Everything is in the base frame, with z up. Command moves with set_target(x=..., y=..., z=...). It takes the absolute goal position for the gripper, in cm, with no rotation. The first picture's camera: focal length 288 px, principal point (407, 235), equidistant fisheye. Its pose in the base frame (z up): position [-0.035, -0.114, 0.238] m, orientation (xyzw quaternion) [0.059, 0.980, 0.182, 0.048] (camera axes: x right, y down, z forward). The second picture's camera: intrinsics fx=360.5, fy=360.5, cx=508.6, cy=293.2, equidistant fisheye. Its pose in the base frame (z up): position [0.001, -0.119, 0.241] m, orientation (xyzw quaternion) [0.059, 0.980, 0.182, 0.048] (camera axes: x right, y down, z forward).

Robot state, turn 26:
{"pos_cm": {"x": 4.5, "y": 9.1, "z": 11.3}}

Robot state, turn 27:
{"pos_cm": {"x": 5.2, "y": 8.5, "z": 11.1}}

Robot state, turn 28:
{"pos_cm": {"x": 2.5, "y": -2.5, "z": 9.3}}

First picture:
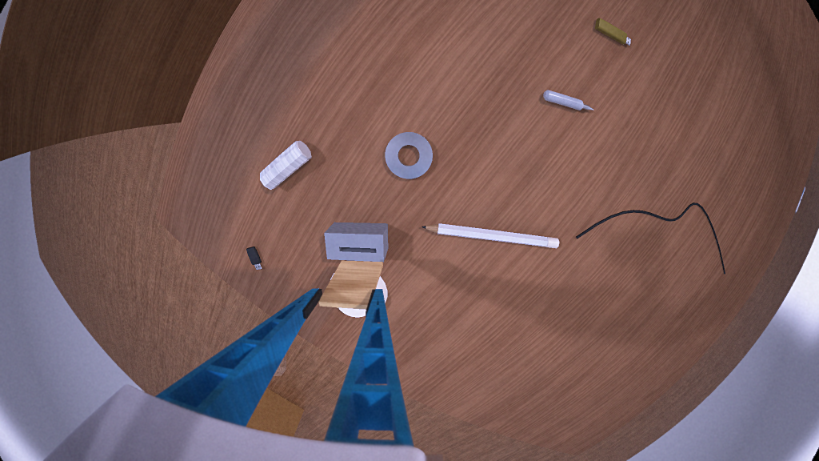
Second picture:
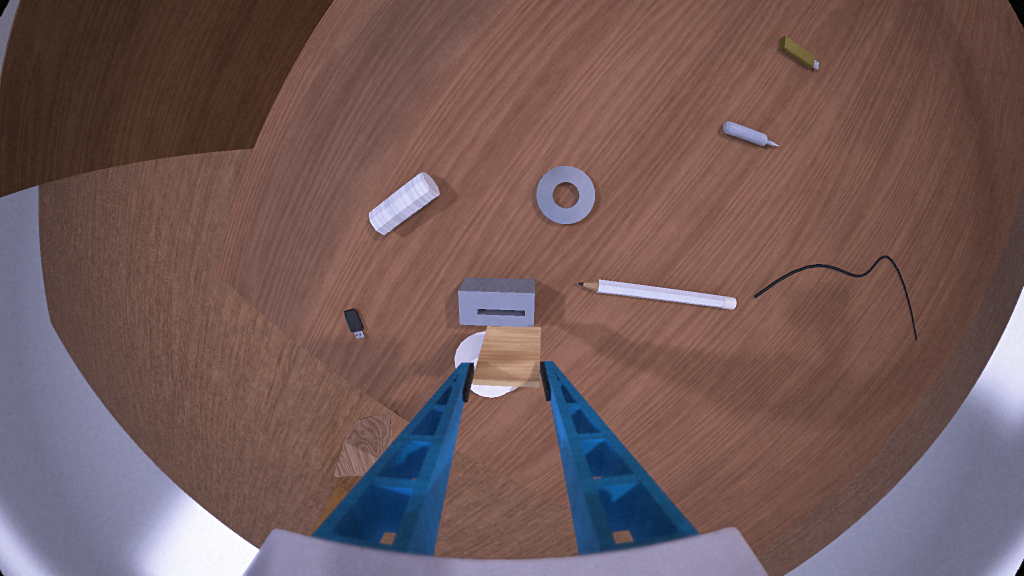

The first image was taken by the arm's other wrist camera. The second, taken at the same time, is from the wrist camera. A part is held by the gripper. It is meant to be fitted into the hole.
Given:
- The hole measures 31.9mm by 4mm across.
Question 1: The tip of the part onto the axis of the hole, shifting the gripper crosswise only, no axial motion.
set_target(x=3.6, y=-2.4, z=9.3)
